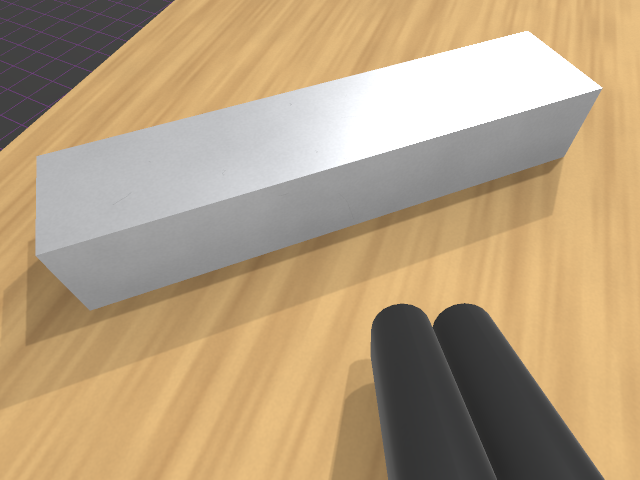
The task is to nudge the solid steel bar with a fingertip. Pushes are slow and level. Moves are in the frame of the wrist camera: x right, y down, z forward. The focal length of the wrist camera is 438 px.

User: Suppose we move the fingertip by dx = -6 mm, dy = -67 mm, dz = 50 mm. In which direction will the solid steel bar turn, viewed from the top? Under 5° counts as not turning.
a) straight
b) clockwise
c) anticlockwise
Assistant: c

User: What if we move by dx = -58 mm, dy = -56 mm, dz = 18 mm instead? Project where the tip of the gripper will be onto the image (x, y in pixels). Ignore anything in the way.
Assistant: (198, 118)

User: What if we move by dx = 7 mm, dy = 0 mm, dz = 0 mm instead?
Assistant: (459, 341)

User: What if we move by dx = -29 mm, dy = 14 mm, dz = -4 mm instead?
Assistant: (300, 411)

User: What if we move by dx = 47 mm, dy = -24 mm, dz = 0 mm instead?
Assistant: (635, 237)
